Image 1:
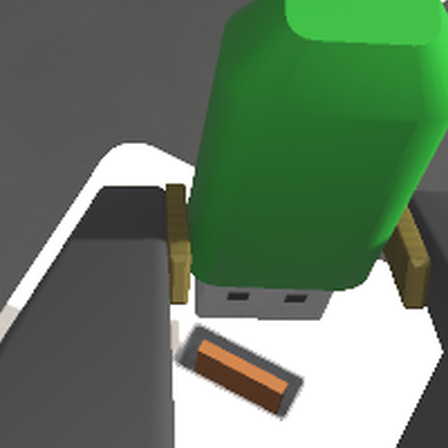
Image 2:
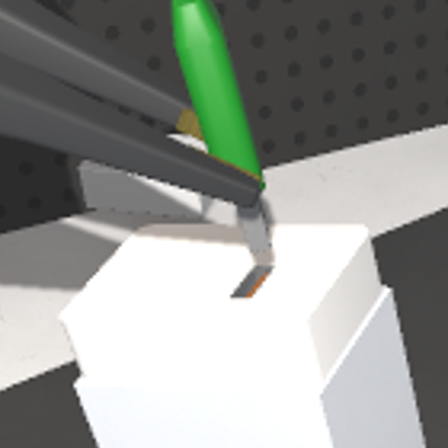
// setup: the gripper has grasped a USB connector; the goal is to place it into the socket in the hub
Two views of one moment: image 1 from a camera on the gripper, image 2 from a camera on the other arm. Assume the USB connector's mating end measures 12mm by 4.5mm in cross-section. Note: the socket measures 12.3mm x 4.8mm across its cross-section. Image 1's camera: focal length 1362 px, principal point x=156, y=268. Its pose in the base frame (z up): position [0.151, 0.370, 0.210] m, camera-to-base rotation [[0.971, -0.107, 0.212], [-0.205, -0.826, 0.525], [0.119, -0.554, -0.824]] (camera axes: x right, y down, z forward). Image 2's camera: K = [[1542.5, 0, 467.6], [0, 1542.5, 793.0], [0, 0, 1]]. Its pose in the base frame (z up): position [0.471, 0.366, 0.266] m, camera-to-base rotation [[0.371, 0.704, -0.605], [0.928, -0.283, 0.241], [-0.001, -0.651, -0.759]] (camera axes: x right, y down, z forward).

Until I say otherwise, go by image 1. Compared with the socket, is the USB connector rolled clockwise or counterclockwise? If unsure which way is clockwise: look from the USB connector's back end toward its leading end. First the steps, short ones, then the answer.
Across its leading end, its midline runs from x=195, y=296 to x=319, y=301
Matched to the socket, that would run from x=202, y=269 to x=313, y=328
So it's rolled about 28° counterclockwise
So: Counterclockwise
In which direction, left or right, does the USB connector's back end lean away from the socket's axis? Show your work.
Leading end at x=257, y=298
30 mm back along its center line: x=313, y=143
If it were straight, that would be at x=299, y=136
The difference has a component of 15.8 px right
At about 13.3 px/mm, that's 15.8 / 13.3 = 1.2 mm
Its back end leans asin(1.2 / 30) = 2° that way, so its leading end points left
So: Right
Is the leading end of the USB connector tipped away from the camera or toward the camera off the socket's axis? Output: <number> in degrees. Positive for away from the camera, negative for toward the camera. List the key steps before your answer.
If it were straight, the USB connector would be seen about 25° from end-on
It's seen about 24° from end-on
Its back end leans 25 - 24 = 1° toward the camera, so its leading end points away from the camera
So: 1
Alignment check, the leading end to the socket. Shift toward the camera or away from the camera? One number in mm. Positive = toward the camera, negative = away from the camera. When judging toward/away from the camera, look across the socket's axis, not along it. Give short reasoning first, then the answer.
Image 1: leading end at x=257, y=298, socket at x=239, y=370
Image 2: leading end at x=258, y=237, socket at x=252, y=282
Let g be the gap along the axis, d the offset away from image 1's camera, and s the offset to the right in image 1
s ≈ 0.0 mm
In image 1 it looks 7.1 mm out along the axis: 0.37 g + 0.93 d = 7.1
In image 2 it looks 7.9 mm out along the axis: 0.9 g - 0.13 d - 0.42 s = 7.9
Solving: g = 9.3 mm, d = 3.9 mm
So: 3.9
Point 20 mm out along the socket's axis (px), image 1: x=260, y=288
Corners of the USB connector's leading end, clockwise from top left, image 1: x=195, y=274, x=318, y=279, x=320, y=323, x=195, y=318
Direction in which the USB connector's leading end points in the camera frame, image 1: [-0.07, 0.41, 0.91]
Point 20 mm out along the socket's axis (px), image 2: x=225, y=189
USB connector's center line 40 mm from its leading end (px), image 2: x=199, y=37
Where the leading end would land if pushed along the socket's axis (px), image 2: x=270, y=280
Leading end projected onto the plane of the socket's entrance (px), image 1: x=248, y=336
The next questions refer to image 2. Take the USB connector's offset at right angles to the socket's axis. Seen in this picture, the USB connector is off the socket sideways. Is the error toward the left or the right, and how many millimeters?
Toward the right, 3.7 mm
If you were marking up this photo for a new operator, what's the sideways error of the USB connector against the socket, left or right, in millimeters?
Right, 3.7 mm
